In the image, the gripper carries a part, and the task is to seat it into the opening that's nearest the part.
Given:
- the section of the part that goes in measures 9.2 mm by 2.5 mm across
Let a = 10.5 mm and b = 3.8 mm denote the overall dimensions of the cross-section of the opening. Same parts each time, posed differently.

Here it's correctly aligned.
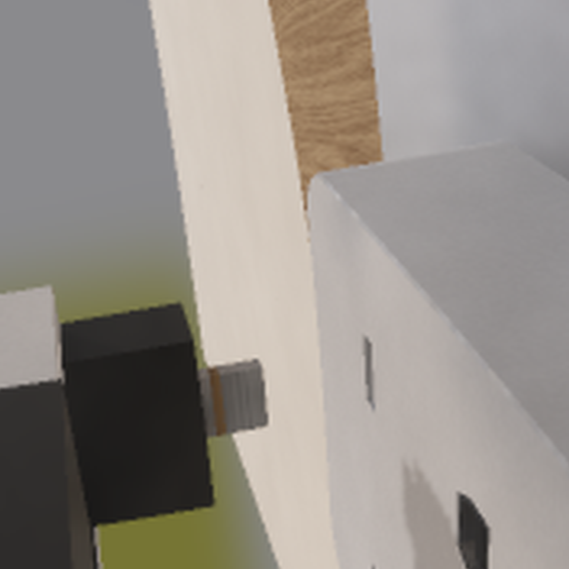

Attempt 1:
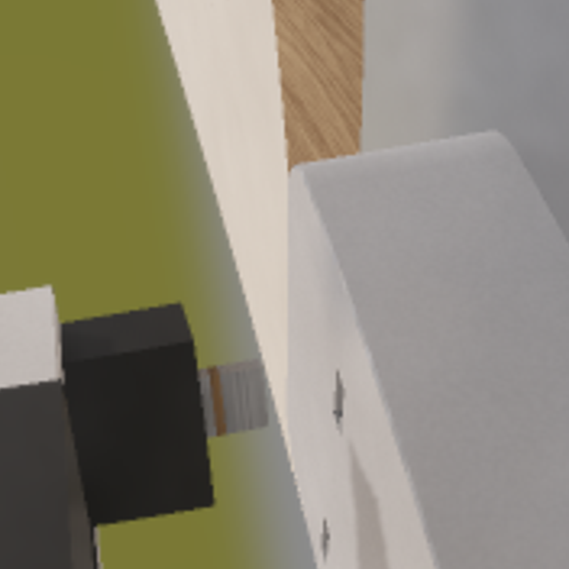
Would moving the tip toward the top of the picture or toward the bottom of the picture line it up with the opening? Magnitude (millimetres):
down, 3.1 mm
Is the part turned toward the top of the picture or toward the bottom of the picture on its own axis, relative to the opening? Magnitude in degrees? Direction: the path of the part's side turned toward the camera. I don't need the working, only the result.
up, 25°
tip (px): (264, 392)

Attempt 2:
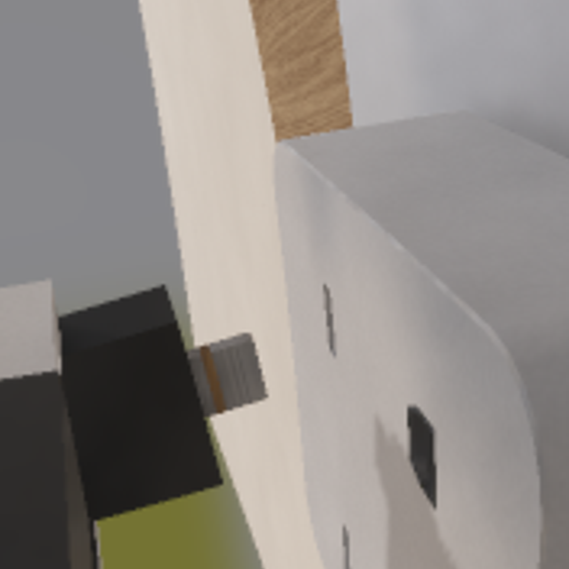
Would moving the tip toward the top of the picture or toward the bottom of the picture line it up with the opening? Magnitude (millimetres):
up, 4.1 mm
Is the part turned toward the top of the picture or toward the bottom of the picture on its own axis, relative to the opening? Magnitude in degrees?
down, 3°
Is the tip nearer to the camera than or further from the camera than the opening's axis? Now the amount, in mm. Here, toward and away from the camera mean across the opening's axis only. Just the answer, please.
nearer, 7.5 mm
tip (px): (259, 365)

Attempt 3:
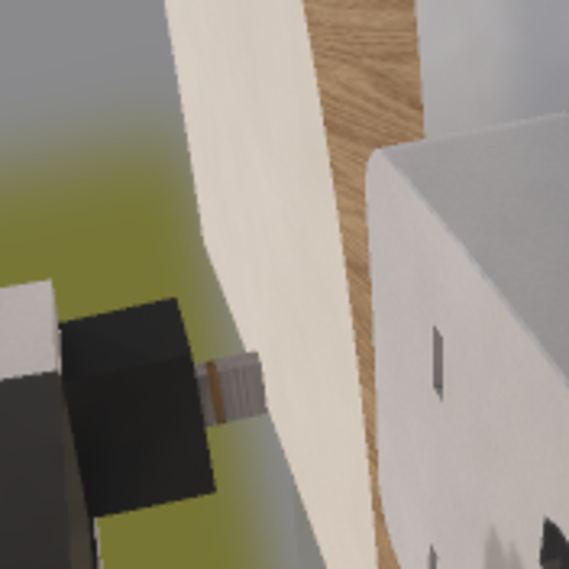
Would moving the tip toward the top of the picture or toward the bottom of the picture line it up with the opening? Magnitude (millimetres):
down, 2.4 mm
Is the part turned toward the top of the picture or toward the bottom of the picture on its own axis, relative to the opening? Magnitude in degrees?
down, 6°
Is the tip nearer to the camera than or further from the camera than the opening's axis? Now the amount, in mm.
further, 3.3 mm
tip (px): (262, 382)

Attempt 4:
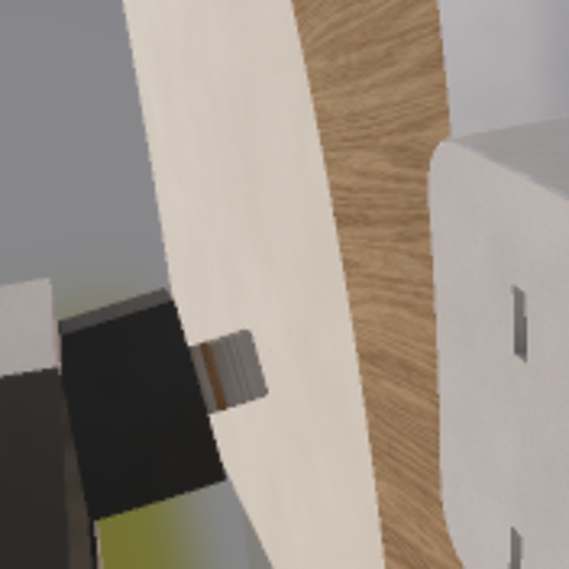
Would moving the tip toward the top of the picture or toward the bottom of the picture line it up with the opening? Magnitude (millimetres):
down, 3.1 mm
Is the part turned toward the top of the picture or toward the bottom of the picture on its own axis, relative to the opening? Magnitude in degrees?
up, 13°
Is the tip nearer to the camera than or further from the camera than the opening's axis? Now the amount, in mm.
further, 3.7 mm
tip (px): (258, 361)

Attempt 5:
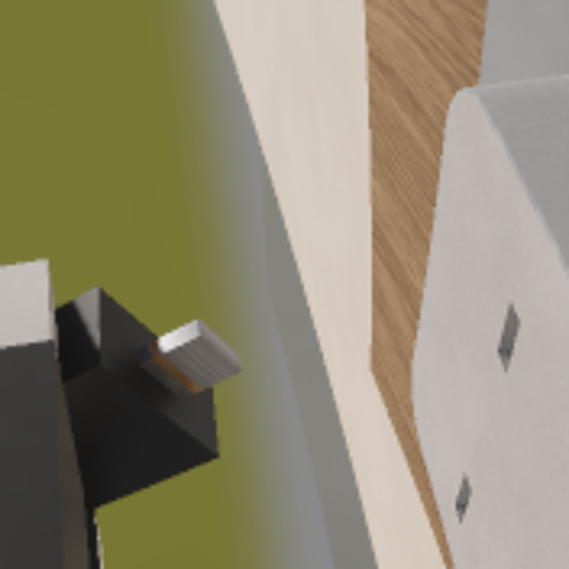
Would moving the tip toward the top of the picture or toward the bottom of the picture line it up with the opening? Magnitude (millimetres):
down, 4.6 mm
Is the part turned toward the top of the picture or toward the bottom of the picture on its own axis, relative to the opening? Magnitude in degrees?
up, 1°
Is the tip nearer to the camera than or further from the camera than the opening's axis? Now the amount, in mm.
nearer, 3.8 mm
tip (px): (221, 345)

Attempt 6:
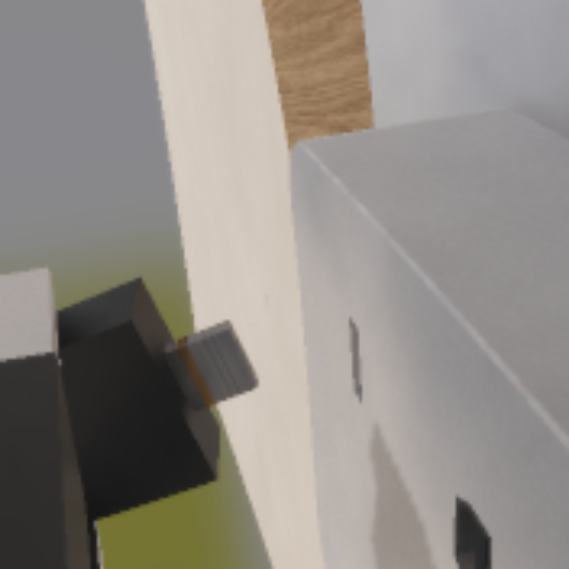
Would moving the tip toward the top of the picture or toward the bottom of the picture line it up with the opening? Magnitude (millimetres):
down, 3.4 mm
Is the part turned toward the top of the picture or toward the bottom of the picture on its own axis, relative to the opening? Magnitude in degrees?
0°
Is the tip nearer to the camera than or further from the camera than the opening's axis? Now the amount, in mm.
further, 5.5 mm
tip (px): (244, 353)

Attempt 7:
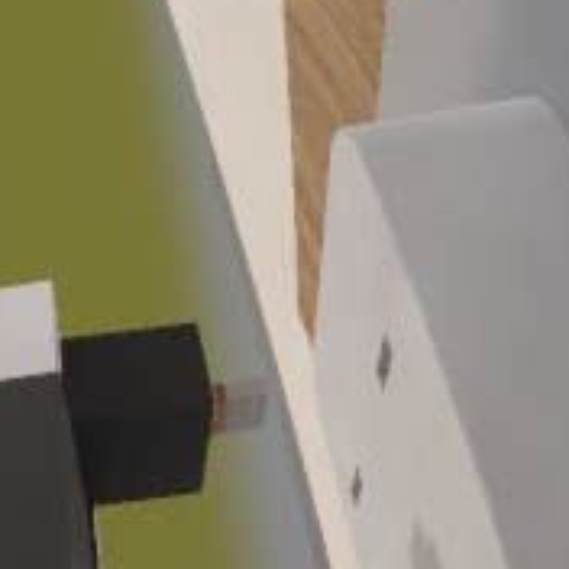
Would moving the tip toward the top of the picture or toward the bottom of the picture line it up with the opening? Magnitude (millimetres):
up, 2.3 mm
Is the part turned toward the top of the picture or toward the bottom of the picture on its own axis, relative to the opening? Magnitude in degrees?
0°
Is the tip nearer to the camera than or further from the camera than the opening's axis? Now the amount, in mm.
nearer, 1.2 mm
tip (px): (264, 402)
